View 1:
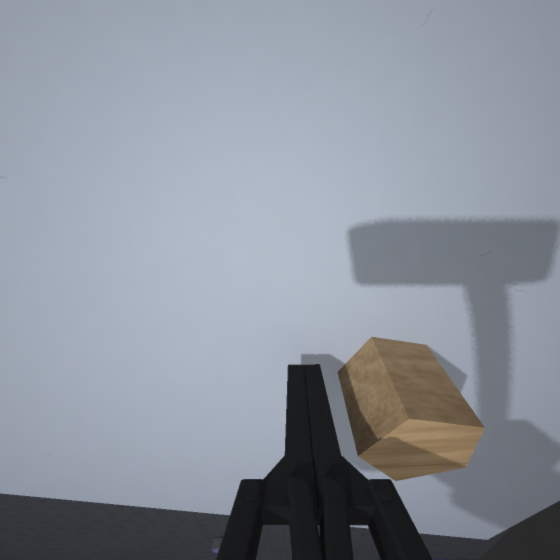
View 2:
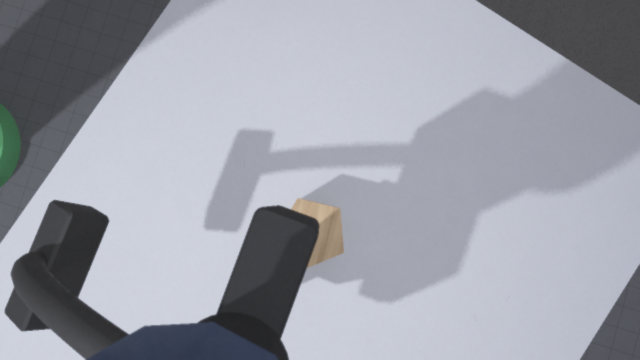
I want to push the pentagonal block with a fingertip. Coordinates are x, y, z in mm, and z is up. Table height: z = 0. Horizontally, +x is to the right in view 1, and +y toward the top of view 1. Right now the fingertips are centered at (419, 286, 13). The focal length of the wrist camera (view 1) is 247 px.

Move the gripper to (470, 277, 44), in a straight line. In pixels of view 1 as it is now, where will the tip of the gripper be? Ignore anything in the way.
(433, 451)

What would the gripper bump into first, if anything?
The pentagonal block
